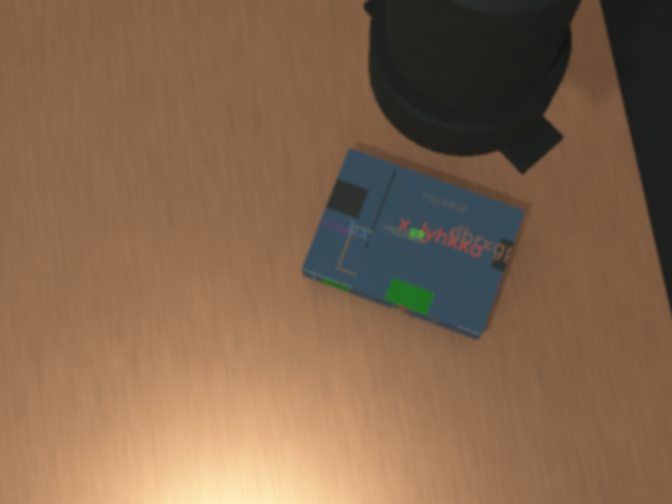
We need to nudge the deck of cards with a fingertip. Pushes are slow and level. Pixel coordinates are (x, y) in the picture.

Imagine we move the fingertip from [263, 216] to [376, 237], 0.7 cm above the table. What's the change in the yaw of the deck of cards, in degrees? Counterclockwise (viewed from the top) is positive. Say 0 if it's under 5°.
0
